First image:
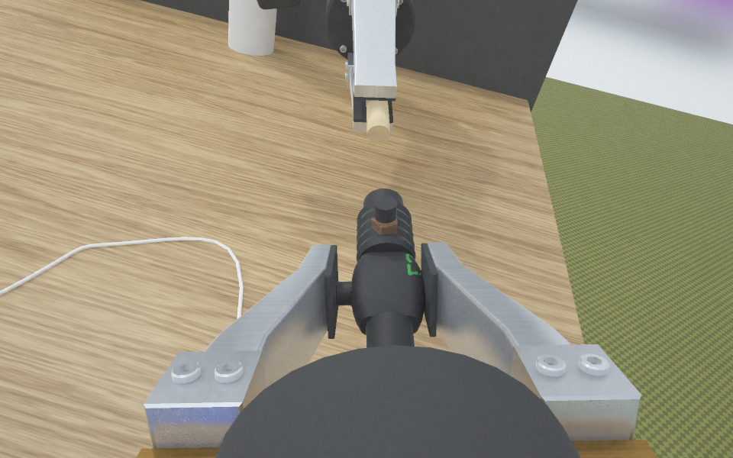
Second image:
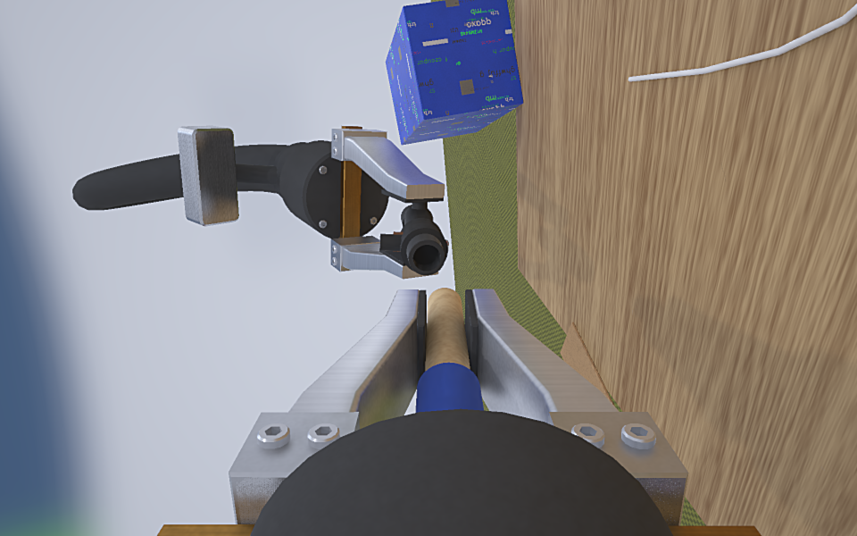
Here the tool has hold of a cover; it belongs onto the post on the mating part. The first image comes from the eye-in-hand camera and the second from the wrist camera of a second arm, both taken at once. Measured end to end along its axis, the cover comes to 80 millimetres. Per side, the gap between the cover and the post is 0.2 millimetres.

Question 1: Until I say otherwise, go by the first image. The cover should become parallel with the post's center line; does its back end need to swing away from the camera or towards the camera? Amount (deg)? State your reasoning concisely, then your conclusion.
If it were straight, the cover would be seen about 46° from end-on
It's seen about 40° from end-on
Its back end leans 46 - 40 = 6° towards the camera, so its leading end points away from the camera
So: Away, 6°
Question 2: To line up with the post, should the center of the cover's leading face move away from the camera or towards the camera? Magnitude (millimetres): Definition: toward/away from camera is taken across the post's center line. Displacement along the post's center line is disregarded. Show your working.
The first image: leading end at (383, 203), post at (378, 134)
The second image: leading end at (426, 258), post at (444, 303)
Let g be the gap along the axis, d the offset away from the first image's camera, and s the offset to the right in the first image
s ≈ 0.4 mm
In the first image it looks 28.0 mm out along the axis: 0.61 g + 0.79 d = 28.0
In the second image it looks -6.9 mm across the axis (right is positive): 0.99 d - 0.16 s = -6.9
Solving: g = 54.8 mm, d = -6.9 mm
So: Away, 6.9 mm
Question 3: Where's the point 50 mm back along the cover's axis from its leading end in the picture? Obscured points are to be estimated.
(388, 298)
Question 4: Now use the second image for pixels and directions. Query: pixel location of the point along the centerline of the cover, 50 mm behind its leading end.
(417, 230)
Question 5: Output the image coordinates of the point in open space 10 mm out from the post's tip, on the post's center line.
(444, 293)
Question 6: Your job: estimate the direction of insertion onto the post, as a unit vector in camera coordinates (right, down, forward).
[-0.01, 0.30, -0.95]
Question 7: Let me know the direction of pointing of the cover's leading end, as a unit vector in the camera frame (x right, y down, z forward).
[0.10, 0.31, -0.95]
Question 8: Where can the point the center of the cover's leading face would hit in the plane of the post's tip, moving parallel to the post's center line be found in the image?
(424, 302)
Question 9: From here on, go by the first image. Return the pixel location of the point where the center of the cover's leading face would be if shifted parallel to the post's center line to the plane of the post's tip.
(378, 123)
